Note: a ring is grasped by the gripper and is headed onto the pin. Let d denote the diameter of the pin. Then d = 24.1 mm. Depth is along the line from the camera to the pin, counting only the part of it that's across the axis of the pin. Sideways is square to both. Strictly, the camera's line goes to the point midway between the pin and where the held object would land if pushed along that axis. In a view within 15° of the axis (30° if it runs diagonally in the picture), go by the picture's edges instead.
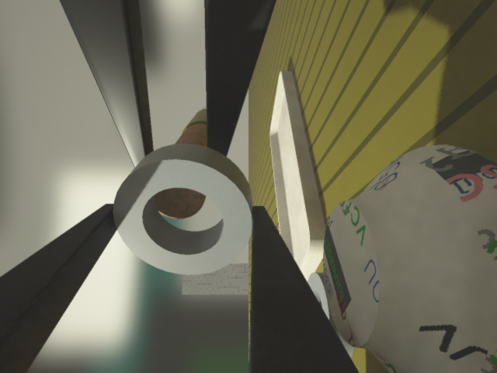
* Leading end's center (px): (190, 201)
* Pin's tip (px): (174, 195)
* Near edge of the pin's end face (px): (183, 175)
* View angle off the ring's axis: 33 degrees
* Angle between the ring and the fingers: 0 degrees
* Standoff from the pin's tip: 4 mm
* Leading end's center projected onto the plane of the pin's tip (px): (192, 196)
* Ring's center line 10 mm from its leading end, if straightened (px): (185, 215)

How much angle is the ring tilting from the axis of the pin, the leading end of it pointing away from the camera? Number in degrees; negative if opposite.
-1

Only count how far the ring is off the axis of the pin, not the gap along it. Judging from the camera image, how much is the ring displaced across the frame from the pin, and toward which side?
7 mm toward the right

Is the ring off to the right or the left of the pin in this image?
The right
